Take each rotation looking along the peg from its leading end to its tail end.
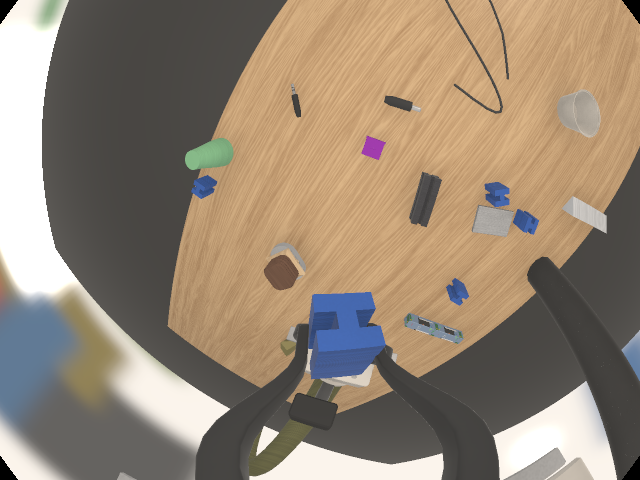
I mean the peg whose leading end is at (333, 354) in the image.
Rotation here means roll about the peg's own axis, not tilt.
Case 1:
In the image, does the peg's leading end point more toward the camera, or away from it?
Away

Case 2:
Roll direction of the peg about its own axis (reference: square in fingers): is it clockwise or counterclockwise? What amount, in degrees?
6° clockwise
